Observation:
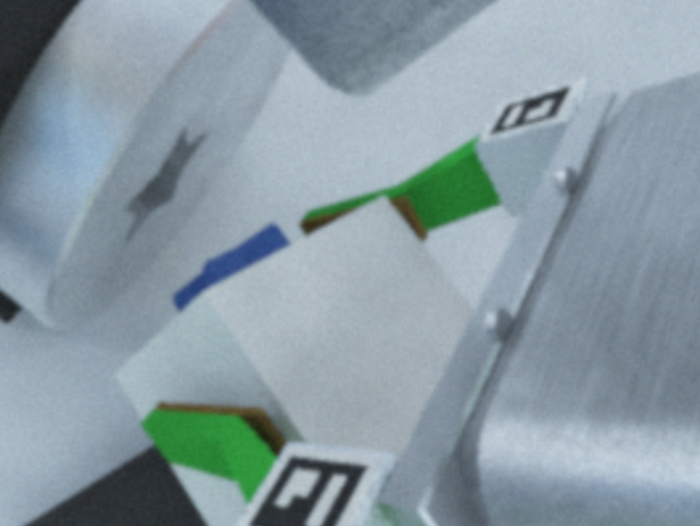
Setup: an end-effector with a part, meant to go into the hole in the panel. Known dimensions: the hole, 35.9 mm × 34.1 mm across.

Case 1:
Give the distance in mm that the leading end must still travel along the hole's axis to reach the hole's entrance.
22.5 mm

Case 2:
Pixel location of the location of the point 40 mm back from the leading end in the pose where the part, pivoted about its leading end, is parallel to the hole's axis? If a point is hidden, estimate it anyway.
[381, 371]

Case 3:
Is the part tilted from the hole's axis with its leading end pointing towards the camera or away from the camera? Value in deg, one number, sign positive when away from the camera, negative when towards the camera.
4.1

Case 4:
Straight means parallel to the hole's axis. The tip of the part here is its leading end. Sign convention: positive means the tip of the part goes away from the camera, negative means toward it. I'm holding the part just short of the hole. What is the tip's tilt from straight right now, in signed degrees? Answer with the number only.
4.1

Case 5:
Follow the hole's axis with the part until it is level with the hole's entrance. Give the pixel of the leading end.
[146, 203]

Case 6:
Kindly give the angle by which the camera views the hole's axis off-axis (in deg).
76.8 degrees

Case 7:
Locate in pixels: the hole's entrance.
[163, 183]

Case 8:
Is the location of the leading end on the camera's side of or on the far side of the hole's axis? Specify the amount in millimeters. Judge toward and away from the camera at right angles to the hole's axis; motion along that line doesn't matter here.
Can't tell exactly from this view: somewhere between 7.0 mm to the camera's side and 5.0 mm to the far side. I'd look again from closer, or from another side.

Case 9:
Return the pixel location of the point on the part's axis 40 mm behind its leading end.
[334, 414]

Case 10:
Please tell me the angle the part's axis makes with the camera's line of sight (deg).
81.6 degrees

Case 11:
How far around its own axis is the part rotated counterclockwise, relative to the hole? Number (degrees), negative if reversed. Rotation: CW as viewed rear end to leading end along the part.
-21.0

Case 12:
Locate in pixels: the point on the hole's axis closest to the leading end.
[242, 239]

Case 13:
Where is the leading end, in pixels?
[225, 260]

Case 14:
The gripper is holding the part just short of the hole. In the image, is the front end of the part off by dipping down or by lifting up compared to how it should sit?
up
